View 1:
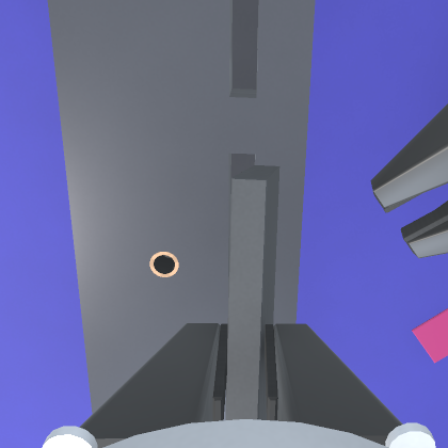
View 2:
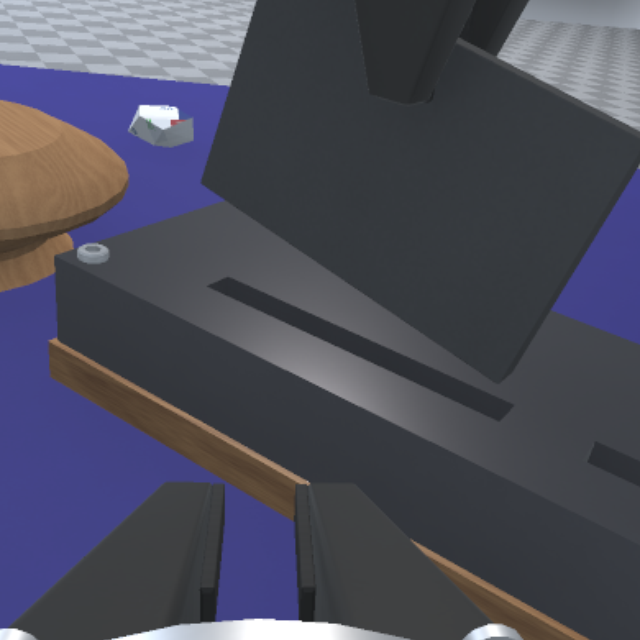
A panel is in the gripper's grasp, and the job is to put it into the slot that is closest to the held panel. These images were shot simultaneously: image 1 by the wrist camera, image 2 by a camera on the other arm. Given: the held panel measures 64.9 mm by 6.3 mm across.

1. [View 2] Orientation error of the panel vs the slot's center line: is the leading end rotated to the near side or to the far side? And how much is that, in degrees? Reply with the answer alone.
Far side, 0.3°

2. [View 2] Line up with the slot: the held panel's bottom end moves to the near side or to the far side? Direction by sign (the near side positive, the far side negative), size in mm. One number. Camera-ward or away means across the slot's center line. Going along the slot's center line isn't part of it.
-5.6

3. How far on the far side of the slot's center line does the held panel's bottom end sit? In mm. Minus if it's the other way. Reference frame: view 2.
-5.6

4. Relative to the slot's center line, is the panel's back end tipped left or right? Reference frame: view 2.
Right

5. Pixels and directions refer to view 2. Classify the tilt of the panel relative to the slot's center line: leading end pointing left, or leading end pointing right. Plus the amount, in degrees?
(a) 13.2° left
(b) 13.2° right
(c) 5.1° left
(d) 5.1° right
a
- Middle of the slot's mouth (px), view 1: (240, 265)
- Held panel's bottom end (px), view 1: (262, 291)
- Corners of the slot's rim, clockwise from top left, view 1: (229, 153), (255, 154), (250, 361), (227, 361)
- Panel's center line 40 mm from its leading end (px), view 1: (244, 350)
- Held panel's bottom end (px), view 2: (346, 273)
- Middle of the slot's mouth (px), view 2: (348, 341)
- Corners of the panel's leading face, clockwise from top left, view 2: (200, 183), (222, 180), (511, 373), (497, 385)
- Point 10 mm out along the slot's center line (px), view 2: (356, 294)
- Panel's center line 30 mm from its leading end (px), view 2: (419, 109)
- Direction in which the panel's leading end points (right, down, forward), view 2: [-0.36, 0.79, 0.50]
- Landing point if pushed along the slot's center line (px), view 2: (333, 353)
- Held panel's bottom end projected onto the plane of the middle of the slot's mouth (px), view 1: (261, 264)

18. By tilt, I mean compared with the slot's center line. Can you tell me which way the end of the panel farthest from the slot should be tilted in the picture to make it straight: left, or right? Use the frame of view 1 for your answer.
Right
